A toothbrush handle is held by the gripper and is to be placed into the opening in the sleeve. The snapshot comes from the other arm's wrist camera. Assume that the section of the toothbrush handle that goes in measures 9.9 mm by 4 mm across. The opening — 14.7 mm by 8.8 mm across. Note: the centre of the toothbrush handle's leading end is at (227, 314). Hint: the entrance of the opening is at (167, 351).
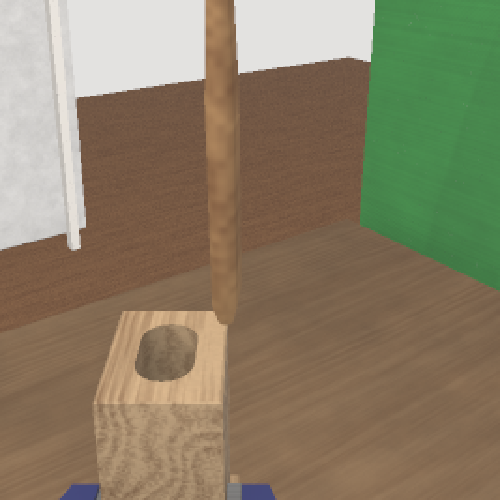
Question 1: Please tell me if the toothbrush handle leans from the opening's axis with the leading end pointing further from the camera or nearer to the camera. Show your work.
If it were straight, the toothbrush handle would be seen about 58° from end-on
It's seen about 56° from end-on
Its back end leans 58 - 56 = 2° nearer to the camera, so its leading end points further from the camera
Answer: further

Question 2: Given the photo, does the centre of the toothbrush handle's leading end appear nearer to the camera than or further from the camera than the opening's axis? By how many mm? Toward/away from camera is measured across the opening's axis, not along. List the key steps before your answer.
Leading end at (227, 314), opening at (167, 351)
Gap along the axis ≈ 1.9 mm
Pushed straight in, it lands at (227, 324)
Its miss has a component of 23.8 px further from the camera
Scale that way ≈ 3.64 px/mm
Offset = 23.8 / 3.64 = 6.5 mm
Answer: further, 6.5 mm

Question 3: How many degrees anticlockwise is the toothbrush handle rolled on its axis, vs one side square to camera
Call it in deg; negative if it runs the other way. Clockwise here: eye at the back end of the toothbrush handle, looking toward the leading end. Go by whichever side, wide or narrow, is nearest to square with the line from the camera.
-8

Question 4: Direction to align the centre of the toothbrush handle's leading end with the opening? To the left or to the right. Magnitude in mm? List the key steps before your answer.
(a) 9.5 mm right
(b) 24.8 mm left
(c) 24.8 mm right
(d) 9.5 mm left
Leading end at (227, 314), opening at (167, 351)
Gap along the axis ≈ 1.9 mm
Pushed straight in, it lands at (227, 324)
Its miss has a component of 61.3 px to the right
Scale that way ≈ 6.43 px/mm
Offset = 61.3 / 6.43 = 9.5 mm
Answer: d

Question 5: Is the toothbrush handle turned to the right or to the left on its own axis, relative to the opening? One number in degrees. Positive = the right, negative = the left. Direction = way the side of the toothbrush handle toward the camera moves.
-5

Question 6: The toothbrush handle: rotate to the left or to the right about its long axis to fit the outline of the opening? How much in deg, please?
right, 5 degrees
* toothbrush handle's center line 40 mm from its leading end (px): (221, 68)
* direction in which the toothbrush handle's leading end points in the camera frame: [0.01, 0.92, 0.40]
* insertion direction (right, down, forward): [0.00, 0.93, 0.36]
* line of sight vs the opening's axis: 55 degrees
